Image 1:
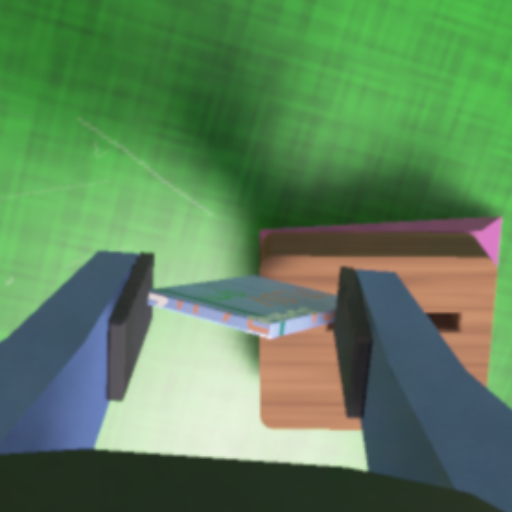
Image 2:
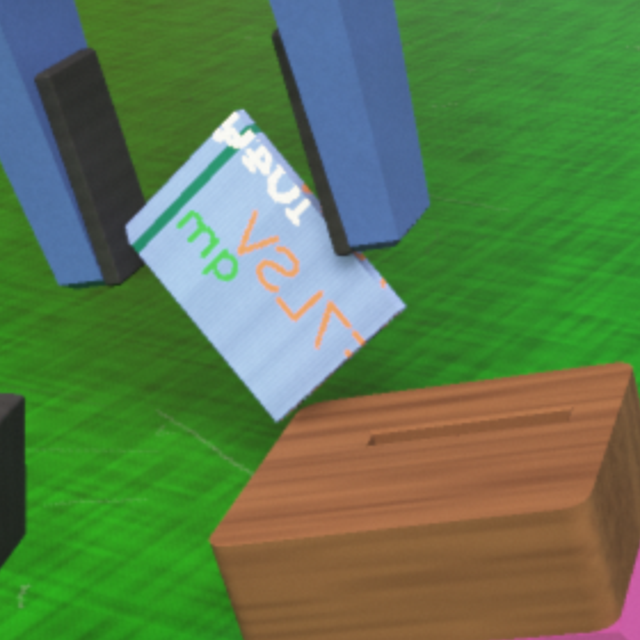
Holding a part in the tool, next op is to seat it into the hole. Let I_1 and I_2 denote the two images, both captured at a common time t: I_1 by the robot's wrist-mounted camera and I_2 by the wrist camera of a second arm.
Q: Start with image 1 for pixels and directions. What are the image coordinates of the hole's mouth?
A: (393, 321)

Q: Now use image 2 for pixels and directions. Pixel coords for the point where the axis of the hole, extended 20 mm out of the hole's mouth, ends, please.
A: (424, 273)

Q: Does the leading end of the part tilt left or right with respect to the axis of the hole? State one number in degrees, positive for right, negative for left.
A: 23.4

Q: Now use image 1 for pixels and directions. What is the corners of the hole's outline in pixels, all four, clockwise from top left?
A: (327, 312), (460, 313), (458, 330), (326, 329)

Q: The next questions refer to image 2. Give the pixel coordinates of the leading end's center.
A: (340, 366)

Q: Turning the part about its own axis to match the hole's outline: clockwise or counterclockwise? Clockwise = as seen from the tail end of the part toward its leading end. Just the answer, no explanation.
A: Counterclockwise

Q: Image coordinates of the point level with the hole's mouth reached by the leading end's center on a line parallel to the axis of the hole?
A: (354, 412)

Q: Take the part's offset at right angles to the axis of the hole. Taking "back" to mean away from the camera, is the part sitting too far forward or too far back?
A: too far back

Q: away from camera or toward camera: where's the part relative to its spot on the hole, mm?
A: away from camera, 13.9 mm

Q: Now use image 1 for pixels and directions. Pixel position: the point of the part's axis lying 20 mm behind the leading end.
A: (247, 304)

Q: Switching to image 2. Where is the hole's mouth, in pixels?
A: (466, 425)

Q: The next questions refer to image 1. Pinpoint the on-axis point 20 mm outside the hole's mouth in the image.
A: (408, 368)

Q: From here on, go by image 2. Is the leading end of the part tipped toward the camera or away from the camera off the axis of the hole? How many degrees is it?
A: 25.8° toward

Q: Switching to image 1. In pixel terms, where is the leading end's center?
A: (306, 293)

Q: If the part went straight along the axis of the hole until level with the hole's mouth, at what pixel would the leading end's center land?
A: (305, 280)

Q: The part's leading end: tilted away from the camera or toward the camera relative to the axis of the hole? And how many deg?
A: 22.2° away

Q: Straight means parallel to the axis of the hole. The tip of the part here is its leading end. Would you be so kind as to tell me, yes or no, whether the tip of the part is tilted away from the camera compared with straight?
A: Yes
